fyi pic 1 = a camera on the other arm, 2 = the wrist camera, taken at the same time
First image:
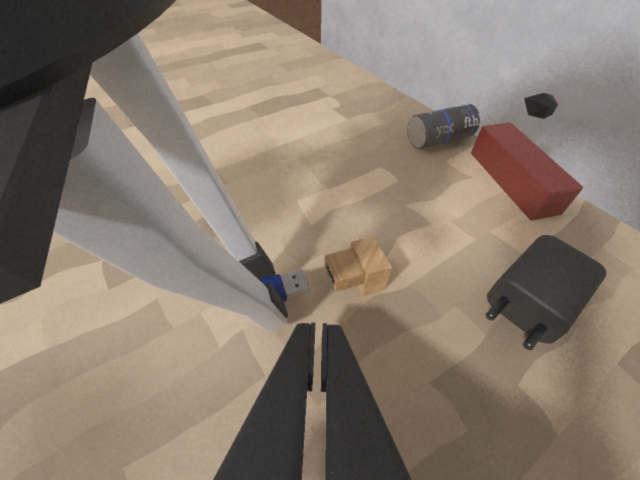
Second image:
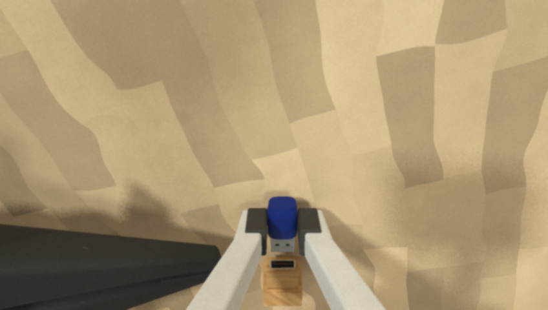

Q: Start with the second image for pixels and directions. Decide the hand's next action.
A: It's lined up and straight, so slide it straight in.
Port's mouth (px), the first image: x=330, y=273
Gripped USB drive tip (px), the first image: x=306, y=280
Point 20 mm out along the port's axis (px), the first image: x=292, y=284
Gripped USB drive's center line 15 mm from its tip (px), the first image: x=277, y=288
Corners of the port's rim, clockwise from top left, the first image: x=326, y=261, x=334, y=280, x=334, y=285, x=325, y=267
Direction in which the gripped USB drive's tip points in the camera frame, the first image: [0.94, -0.24, 0.24]
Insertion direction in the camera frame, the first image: [0.94, -0.24, 0.24]
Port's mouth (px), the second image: x=282, y=264
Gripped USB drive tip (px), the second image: x=282, y=248
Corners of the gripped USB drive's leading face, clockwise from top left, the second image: x=270, y=245, x=293, y=245, x=294, y=252, x=270, y=252
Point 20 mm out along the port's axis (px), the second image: x=282, y=239
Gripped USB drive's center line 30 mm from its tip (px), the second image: x=282, y=207
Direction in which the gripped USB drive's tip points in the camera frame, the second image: [0.01, 0.80, 0.60]
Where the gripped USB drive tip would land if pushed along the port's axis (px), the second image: x=282, y=264
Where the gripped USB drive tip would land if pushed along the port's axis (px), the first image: x=330, y=273
